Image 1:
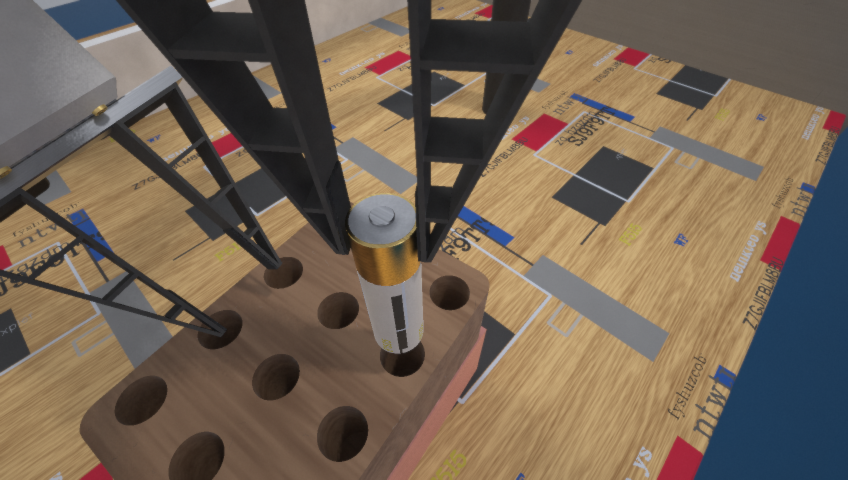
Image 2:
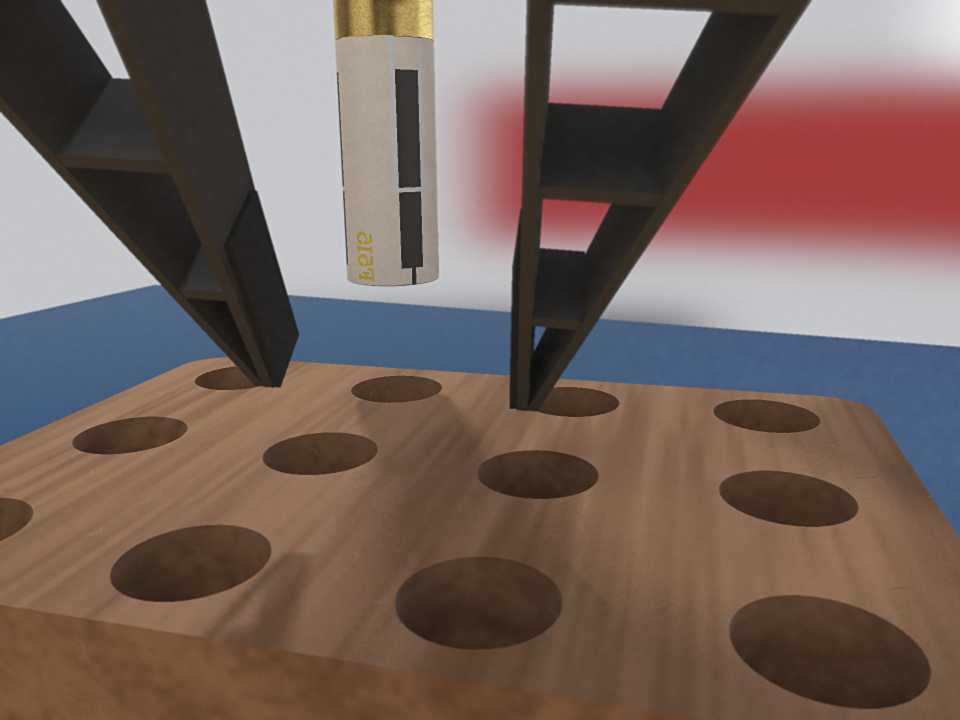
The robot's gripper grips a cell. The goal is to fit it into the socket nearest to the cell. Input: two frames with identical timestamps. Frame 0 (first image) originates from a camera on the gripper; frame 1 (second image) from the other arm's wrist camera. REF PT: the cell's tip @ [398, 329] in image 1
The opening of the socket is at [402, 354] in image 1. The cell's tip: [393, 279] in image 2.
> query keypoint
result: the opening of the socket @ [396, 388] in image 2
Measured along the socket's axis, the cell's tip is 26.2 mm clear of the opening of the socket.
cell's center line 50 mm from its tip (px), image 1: [388, 260]
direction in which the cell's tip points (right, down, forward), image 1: [0.02, 0.63, 0.78]
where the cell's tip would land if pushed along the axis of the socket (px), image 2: [397, 388]
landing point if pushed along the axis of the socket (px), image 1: [402, 354]
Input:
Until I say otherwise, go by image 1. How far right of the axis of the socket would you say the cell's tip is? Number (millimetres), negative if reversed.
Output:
0.0
